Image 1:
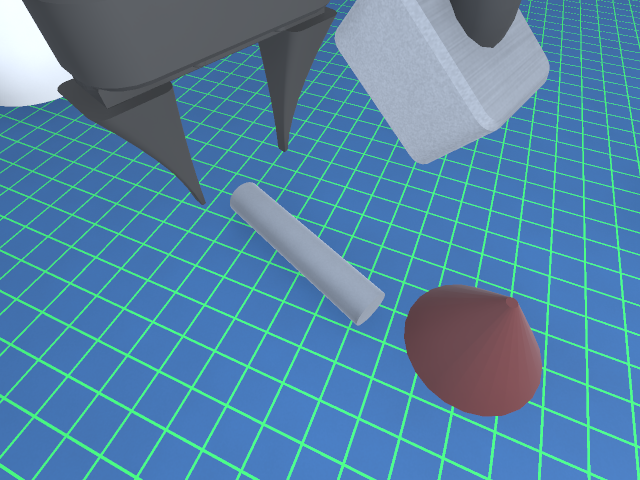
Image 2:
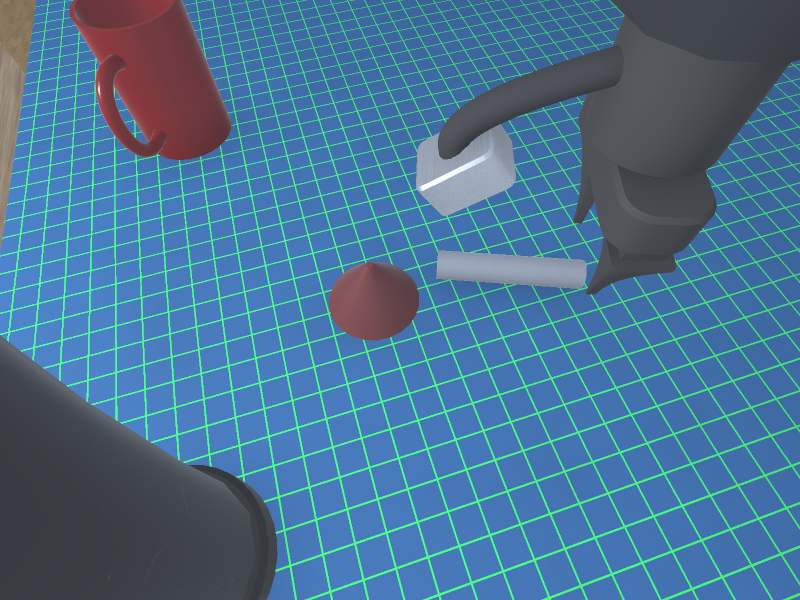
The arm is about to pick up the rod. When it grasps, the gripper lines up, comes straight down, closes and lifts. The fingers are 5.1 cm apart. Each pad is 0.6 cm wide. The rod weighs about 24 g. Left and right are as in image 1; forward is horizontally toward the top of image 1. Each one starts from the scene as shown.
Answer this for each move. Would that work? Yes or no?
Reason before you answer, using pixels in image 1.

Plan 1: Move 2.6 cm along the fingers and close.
Open fingertips: (215, 233) and (284, 184)
Their height above the table: 0.4 cm
Way in: clear.
The fingers overlap it by 1.5 cm from their tips.
Width at the pads: 1.8 cm
Once gripped, the pads press on it head-on.
Weight: about 24 g
Center of mass: (300, 246), 4.2 cm horizontally from the middle of where it's gripped
The pads can hold that.
Answer: Yes

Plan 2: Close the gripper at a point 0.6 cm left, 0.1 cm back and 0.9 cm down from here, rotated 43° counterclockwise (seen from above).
Open fingertips: (228, 225) and (243, 155)
Their height above the table: 2.1 cm
Way in: clear.
Between the pads: nothing. They close 0.2 cm short of it.
Answer: No
